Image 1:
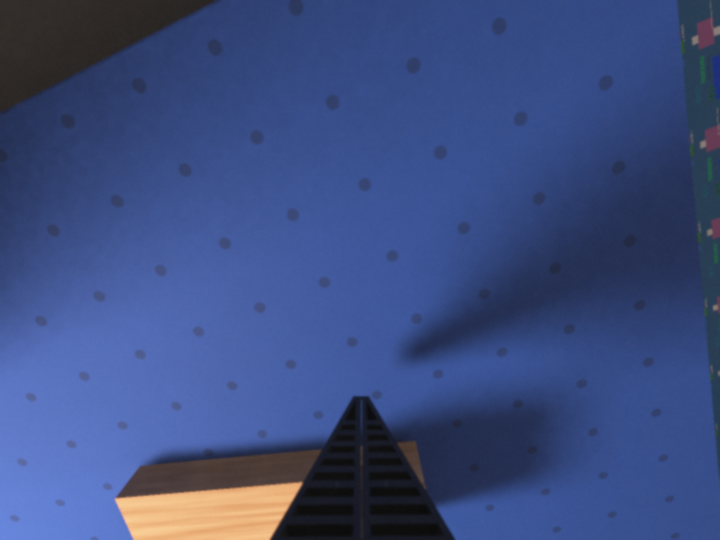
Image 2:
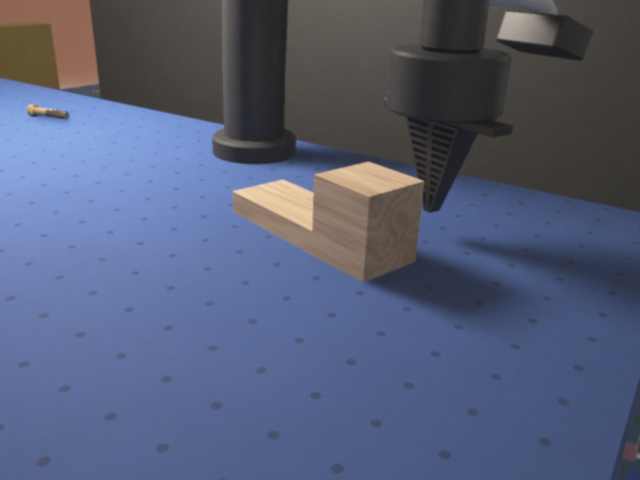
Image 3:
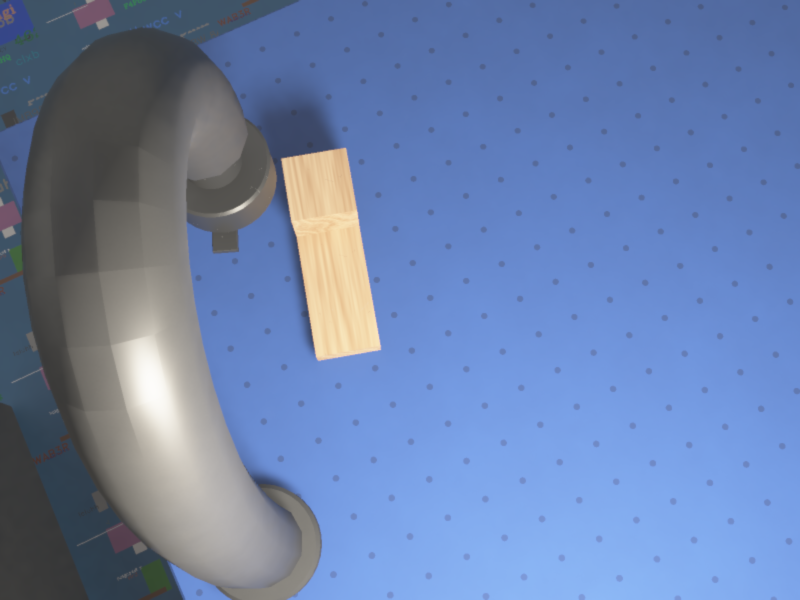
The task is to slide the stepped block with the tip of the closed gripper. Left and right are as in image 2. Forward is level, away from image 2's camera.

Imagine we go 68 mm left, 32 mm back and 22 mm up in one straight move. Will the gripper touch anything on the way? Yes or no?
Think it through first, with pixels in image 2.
Path of the gripper's tip: (431, 210) to (344, 194)
Height above the table: 20 mm to 42 mm
After 39 mm, a finger hits the stepped block at (398, 172).
Answer: Yes
